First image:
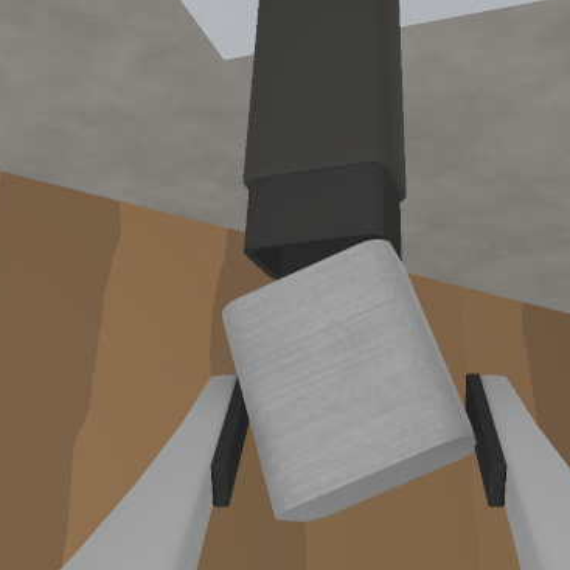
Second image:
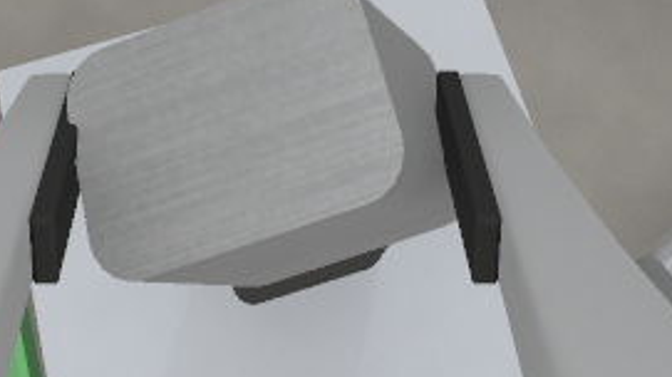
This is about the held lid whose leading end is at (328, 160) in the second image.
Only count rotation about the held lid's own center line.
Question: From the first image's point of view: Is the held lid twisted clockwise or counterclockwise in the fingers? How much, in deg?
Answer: counterclockwise, 15°
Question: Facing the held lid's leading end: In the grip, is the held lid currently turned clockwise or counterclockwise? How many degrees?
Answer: clockwise, 15°
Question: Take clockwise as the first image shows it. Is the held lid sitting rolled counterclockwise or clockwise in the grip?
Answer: counterclockwise
